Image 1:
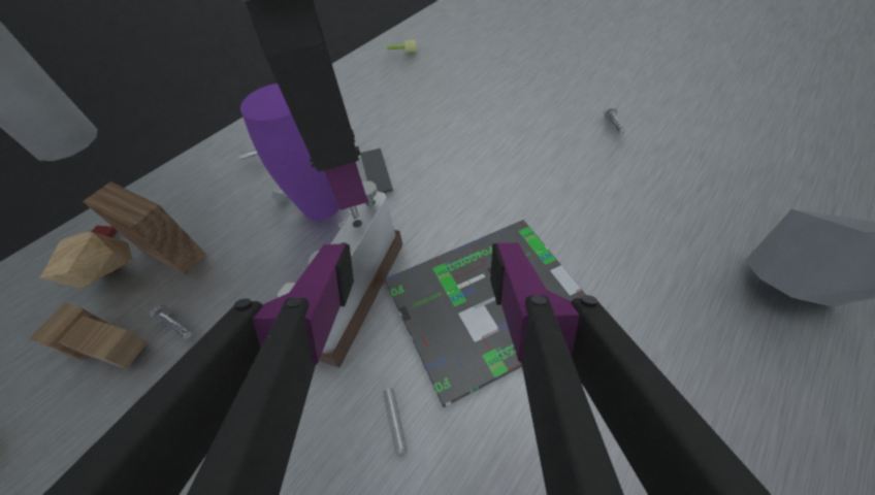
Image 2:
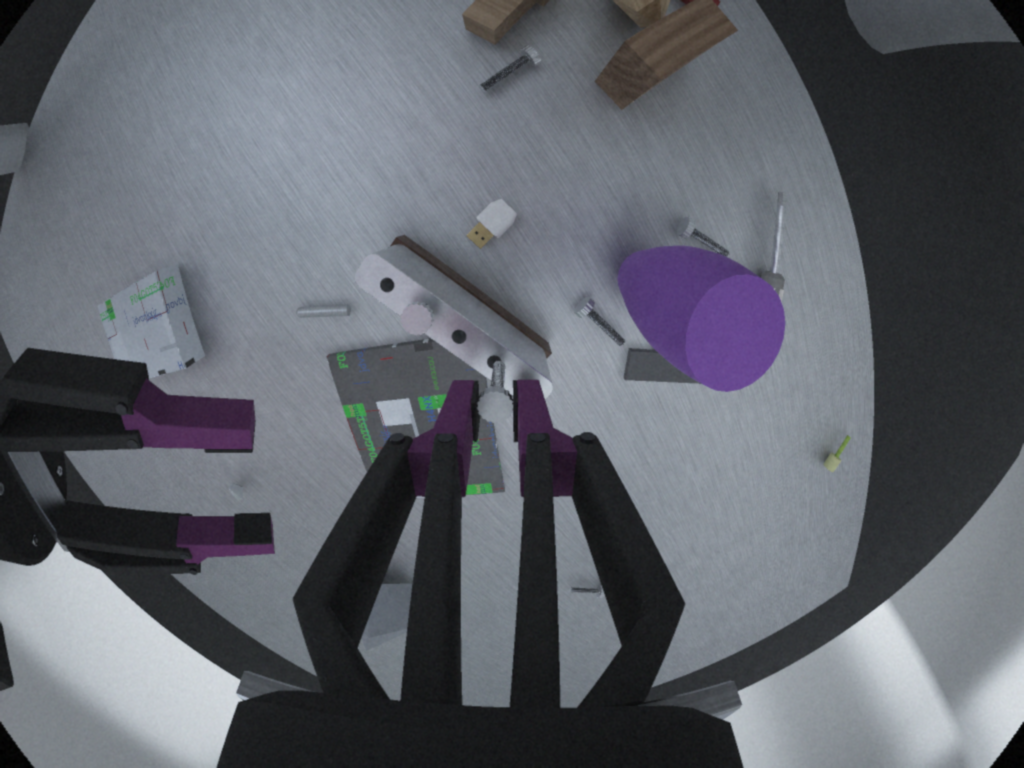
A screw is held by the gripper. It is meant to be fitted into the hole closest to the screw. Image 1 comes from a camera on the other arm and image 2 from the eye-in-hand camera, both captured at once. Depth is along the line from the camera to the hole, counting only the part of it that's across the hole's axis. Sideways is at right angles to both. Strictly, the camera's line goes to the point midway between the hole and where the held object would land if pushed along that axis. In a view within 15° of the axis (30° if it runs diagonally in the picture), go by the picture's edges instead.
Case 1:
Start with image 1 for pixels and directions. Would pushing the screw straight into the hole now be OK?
No. Shift the screw 2.6 mm nearer to the camera. Then slide it straight in.
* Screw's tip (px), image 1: (355, 216)
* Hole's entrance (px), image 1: (357, 223)
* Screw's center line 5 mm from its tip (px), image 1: (353, 211)
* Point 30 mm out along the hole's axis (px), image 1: (346, 193)
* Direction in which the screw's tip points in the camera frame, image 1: [0.04, 0.58, 0.81]
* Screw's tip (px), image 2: (499, 366)
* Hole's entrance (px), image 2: (494, 362)
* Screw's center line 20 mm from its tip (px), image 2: (497, 385)
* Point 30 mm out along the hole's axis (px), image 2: (492, 389)
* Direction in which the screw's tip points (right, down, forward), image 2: [0.01, -0.46, 0.89]
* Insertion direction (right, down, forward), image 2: [-0.01, -0.44, 0.90]
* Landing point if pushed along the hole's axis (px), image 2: (499, 362)
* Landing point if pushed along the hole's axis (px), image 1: (356, 221)
